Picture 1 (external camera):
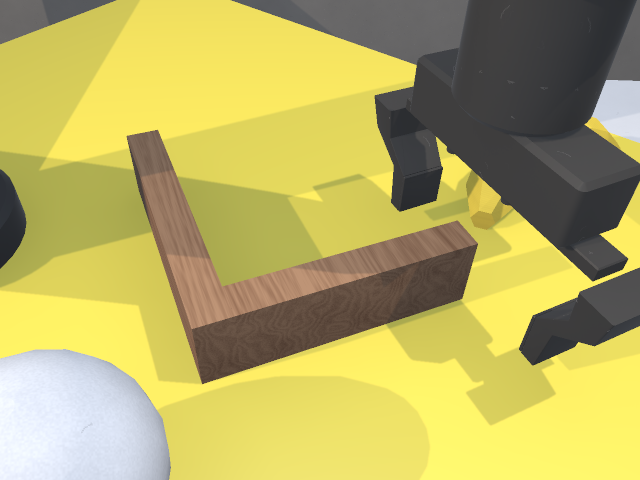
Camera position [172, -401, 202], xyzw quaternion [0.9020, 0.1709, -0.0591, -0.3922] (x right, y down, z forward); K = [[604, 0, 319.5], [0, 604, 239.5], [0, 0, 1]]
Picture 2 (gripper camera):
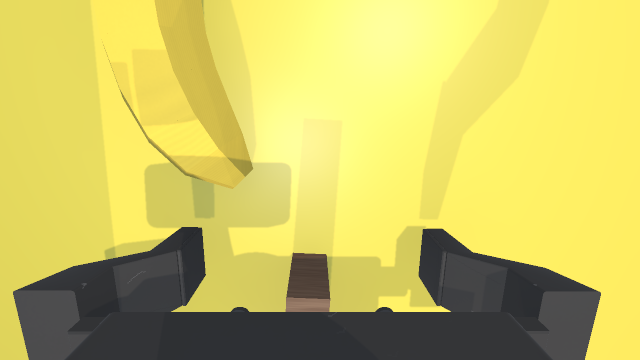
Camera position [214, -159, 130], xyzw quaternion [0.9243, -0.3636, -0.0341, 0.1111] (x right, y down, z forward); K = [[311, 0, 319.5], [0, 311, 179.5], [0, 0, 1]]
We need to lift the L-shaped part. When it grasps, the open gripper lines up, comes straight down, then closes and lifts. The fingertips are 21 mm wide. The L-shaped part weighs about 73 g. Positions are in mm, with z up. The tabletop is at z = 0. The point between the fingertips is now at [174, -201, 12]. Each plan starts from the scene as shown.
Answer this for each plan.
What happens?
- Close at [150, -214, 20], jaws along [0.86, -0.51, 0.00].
It's held firmly, and lifts cleanly.
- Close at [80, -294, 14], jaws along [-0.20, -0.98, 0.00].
A finger hits the ball on the way in.
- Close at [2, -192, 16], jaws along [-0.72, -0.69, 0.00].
It's held firmly, and lifts cleanly.
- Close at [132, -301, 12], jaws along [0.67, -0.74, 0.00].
A finger hits the L-shaped part on the way in.
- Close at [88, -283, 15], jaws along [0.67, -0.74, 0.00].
A finger hits the L-shaped part on the way in.
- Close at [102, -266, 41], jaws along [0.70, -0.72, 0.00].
The fingers miss it, and close on air.
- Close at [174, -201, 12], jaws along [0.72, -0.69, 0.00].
It's held firmly, and lifts cleanly.
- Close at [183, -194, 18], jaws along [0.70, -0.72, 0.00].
The fingers miss it, and close on air.
